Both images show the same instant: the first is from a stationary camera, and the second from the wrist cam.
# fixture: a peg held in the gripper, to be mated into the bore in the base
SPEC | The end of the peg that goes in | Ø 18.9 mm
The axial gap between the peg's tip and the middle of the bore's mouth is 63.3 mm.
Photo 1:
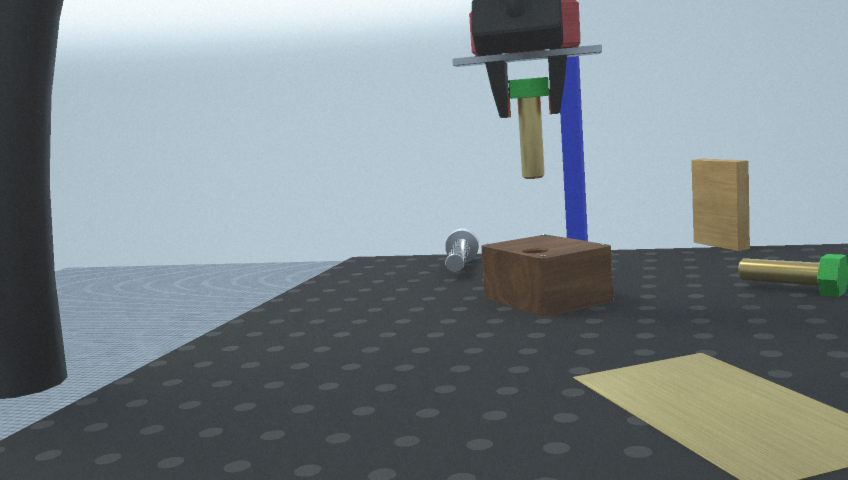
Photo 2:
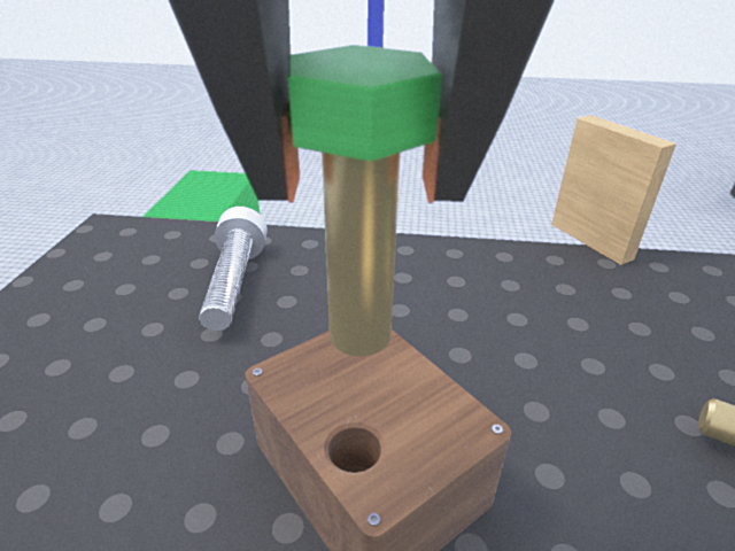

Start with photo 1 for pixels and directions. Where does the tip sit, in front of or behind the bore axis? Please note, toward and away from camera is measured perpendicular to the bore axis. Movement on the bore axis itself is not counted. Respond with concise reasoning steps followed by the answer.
Photo 1: tip at (533, 177), bore at (535, 250)
Photo 2: tip at (360, 338), bore at (354, 446)
Let g be the gap along the axis, d the offset away from photo 1's camera, and s the offset to the right in photo 1
s ≈ 1.9 mm
In photo 1 it looks 60.9 mm out along the axis: 0.98 g + 0.18 d = 60.9
In photo 2 it looks 31.7 mm out along the axis: 0.6 g + 0.8 d + 0.01 s = 31.7
Solving: g = 63.6 mm, d = -8.1 mm
Answer: in front
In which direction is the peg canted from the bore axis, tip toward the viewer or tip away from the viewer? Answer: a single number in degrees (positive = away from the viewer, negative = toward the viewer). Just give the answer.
2
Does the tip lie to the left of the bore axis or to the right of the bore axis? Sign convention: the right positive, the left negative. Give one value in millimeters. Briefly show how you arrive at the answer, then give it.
Tip at (533, 177), bore at (535, 250)
Gap along the axis ≈ 63.3 mm
Pushed straight in, it lands at (537, 252)
Its miss has a component of 2.2 px to the right
Scale that way ≈ 1.19 px/mm
Offset = 2.2 / 1.19 = 1.8 mm
Answer: 1.8
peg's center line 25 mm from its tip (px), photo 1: (531, 147)
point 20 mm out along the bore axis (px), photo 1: (534, 227)
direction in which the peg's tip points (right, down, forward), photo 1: [0.08, 0.98, 0.19]
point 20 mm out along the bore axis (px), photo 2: (354, 412)
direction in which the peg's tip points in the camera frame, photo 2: [-0.01, 0.80, 0.60]
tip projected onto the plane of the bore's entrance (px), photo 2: (360, 463)
